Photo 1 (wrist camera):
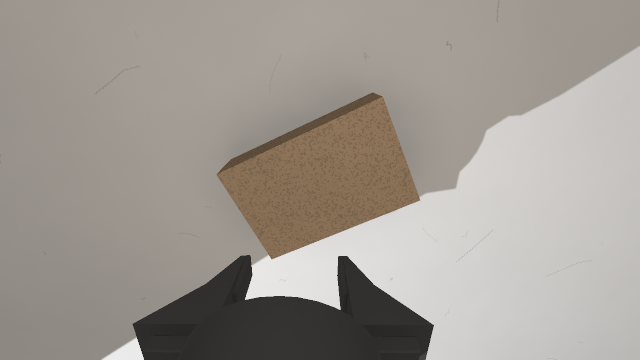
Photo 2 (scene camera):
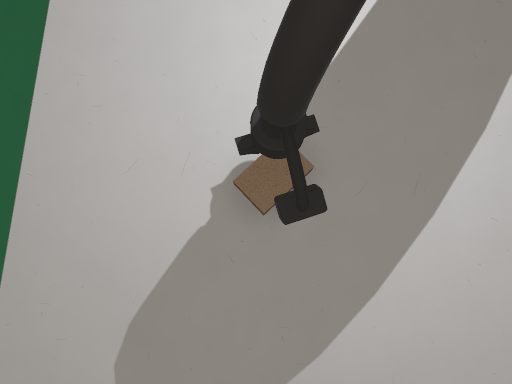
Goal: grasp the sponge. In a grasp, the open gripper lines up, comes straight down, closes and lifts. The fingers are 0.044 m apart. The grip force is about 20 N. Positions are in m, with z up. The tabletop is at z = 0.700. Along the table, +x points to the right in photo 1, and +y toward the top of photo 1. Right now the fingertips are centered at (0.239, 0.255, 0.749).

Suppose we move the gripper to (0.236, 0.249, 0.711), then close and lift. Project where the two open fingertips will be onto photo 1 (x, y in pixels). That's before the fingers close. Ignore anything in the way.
(259, 233) and (327, 234)

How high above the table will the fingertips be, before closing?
0.011 m

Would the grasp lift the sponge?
No.
